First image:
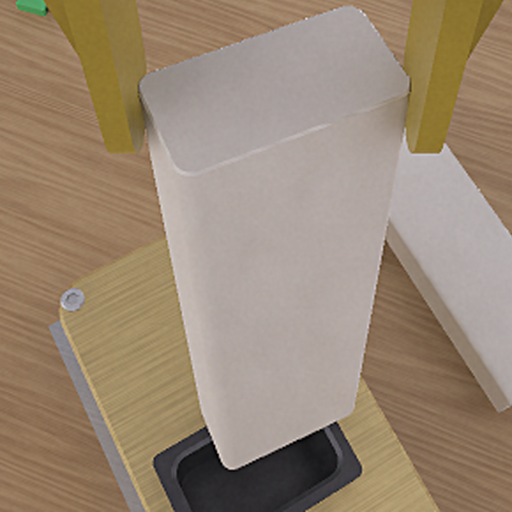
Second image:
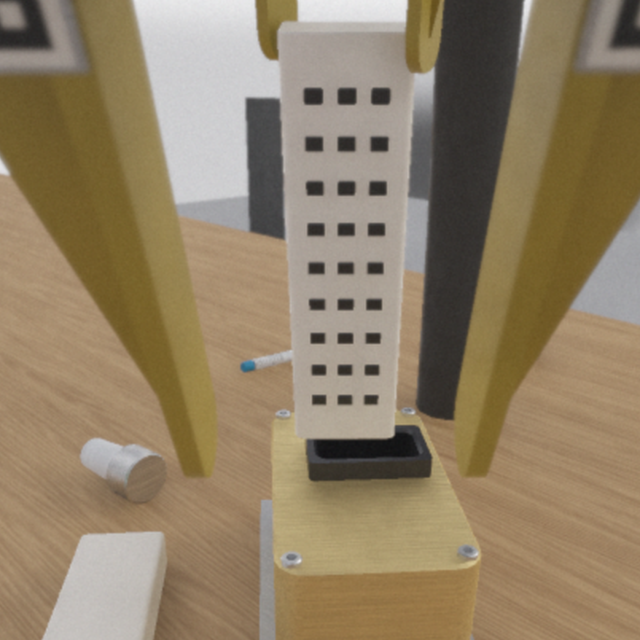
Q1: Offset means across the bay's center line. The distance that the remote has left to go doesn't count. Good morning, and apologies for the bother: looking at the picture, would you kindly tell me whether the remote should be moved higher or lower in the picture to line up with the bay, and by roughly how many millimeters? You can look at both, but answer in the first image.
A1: Lower, by 12.3 mm
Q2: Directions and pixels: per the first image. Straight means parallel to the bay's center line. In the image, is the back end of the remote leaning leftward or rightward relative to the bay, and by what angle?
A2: Leftward, 3°
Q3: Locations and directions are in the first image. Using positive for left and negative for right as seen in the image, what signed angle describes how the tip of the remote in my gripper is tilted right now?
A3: -3°
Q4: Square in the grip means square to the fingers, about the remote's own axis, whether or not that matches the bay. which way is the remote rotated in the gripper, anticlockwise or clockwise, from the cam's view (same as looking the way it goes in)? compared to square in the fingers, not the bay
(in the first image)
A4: anticlockwise
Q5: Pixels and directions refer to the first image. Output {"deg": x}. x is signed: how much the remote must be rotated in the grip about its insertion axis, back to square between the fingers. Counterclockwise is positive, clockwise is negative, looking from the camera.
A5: {"deg": -25}
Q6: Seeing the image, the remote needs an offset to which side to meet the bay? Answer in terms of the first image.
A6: The left
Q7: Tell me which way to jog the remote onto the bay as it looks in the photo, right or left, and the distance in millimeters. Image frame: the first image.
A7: Left, 4.2 millimeters
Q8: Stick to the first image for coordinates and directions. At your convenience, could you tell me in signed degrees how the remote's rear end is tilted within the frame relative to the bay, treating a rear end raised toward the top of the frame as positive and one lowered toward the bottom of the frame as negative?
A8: +10°
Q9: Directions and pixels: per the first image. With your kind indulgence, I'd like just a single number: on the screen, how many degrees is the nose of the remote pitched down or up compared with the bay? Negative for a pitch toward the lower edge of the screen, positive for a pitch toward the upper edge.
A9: -10°
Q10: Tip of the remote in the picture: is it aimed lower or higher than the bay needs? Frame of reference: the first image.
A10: lower
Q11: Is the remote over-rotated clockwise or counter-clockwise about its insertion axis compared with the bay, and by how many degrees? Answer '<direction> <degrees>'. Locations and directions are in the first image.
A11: clockwise 5
